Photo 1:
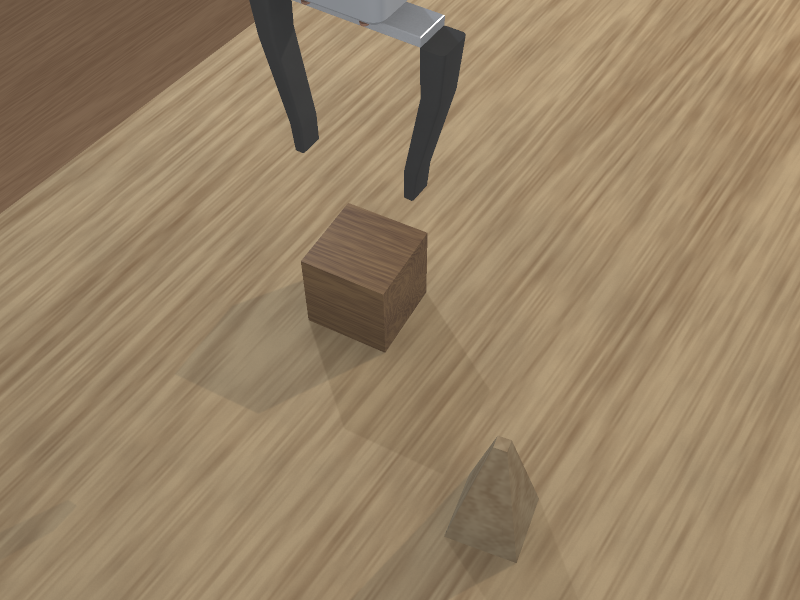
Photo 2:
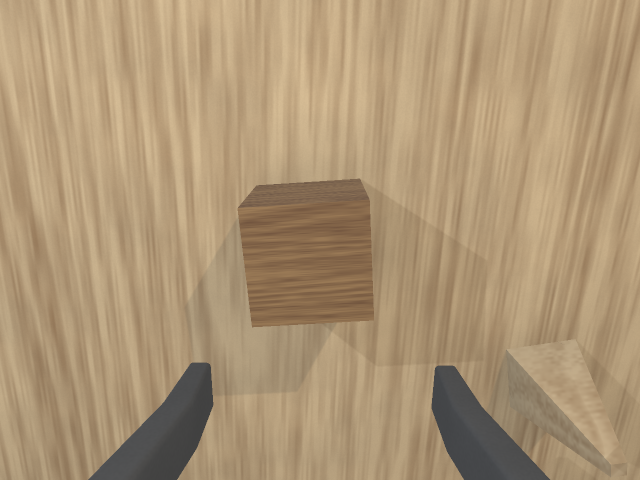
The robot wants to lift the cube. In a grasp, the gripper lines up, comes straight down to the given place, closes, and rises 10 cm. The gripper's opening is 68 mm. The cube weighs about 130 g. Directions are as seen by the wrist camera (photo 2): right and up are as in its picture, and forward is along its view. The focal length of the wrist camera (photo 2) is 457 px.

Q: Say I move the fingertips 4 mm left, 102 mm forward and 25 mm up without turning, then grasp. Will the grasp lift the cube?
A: Yes

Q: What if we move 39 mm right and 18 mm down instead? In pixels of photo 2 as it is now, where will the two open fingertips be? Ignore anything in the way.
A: (340, 444) and (561, 447)

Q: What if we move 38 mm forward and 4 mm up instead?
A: (235, 344) and (408, 346)

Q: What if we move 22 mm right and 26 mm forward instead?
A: (289, 363) and (476, 365)

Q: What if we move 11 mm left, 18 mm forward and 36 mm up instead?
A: (194, 265) and (389, 267)

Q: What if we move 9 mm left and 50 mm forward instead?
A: (218, 347) and (381, 349)

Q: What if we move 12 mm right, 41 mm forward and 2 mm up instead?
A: (266, 346) and (437, 349)

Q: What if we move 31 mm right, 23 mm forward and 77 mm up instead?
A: (313, 151) and (503, 152)
